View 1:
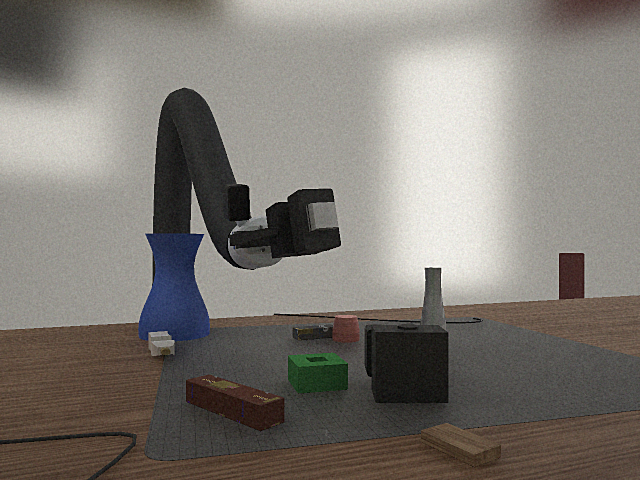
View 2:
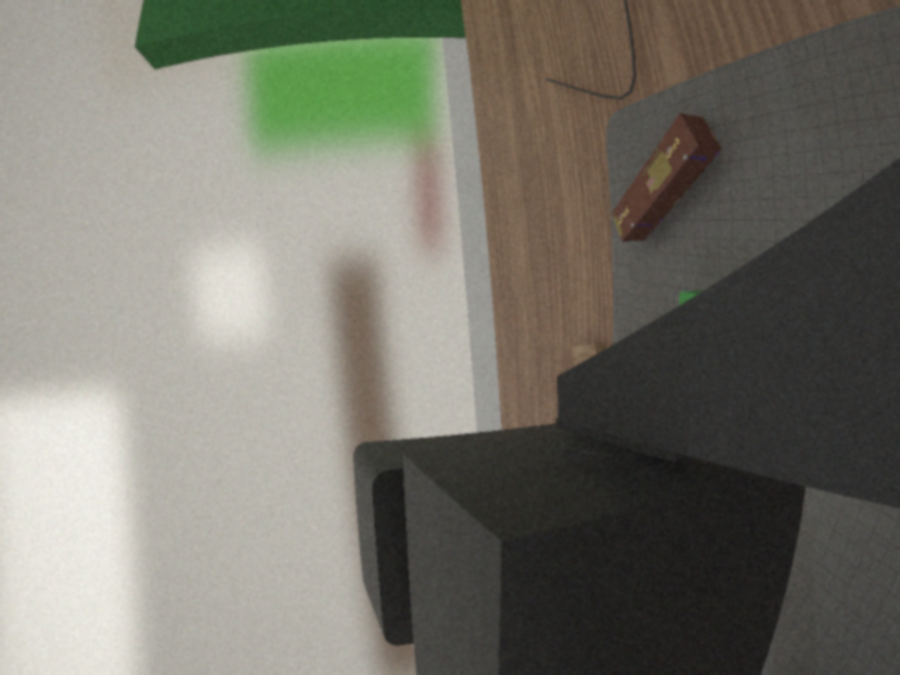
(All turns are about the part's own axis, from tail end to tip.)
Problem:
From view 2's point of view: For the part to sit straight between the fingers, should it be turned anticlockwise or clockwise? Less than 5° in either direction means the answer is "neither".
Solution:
neither
